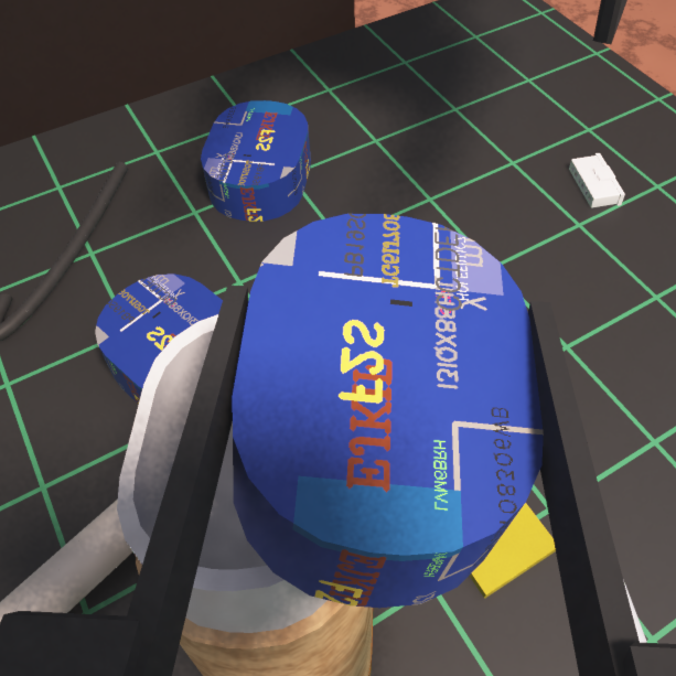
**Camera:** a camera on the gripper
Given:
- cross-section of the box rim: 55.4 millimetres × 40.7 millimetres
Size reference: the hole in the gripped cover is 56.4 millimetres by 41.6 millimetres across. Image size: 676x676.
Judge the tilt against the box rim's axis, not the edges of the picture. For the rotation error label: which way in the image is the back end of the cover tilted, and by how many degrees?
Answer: Right, 7.6°
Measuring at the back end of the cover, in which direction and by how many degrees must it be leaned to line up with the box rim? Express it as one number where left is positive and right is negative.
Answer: +7.6°
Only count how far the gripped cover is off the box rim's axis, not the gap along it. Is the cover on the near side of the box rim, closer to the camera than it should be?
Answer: Yes
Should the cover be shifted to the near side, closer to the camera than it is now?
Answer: No
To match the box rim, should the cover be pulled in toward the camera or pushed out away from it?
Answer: Pushed out
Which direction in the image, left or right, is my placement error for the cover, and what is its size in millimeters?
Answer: Right, 22.4 mm
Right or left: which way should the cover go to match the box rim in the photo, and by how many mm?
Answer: Left, 22.4 mm
